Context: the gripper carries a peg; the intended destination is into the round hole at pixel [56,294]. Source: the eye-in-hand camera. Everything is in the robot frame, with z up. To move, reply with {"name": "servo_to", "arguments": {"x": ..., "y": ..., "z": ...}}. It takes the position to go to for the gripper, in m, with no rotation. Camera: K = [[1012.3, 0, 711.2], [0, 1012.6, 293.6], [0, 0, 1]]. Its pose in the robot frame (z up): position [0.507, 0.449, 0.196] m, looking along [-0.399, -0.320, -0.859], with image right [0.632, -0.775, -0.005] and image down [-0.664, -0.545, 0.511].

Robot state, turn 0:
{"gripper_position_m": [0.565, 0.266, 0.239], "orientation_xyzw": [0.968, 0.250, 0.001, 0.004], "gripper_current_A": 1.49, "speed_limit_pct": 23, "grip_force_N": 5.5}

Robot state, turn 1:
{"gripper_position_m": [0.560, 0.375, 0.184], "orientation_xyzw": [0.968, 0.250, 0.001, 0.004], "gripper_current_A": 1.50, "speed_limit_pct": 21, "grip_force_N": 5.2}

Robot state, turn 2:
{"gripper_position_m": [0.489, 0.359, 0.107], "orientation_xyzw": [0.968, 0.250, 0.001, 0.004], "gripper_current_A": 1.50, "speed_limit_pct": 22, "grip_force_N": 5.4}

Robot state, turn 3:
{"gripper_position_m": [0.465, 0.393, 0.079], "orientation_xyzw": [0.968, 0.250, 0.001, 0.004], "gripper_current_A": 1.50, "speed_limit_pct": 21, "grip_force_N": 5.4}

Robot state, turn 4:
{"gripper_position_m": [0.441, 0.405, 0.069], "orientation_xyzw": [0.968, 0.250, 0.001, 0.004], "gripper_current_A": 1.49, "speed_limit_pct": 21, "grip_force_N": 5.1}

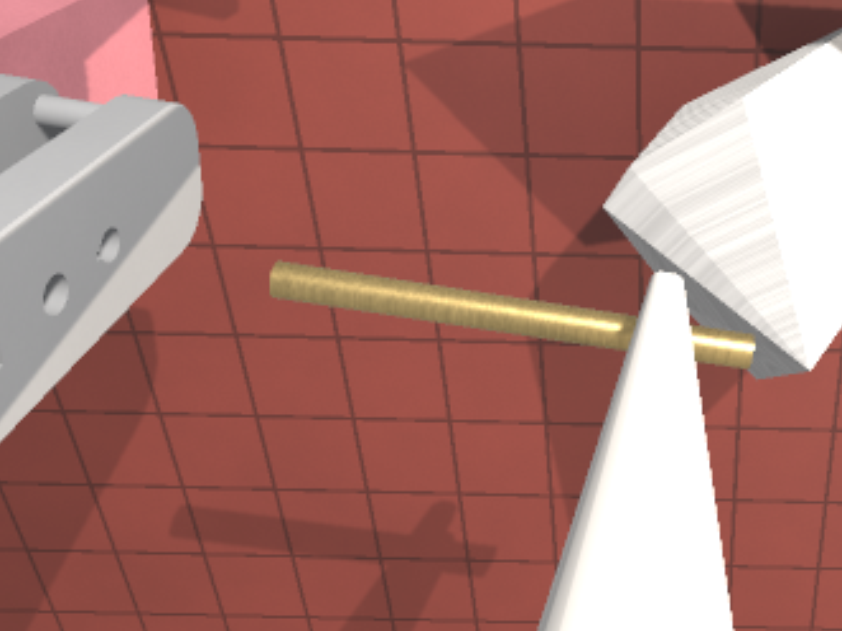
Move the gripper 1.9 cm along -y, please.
{"name": "servo_to", "arguments": {"x": 0.441, "y": 0.386, "z": 0.069}}
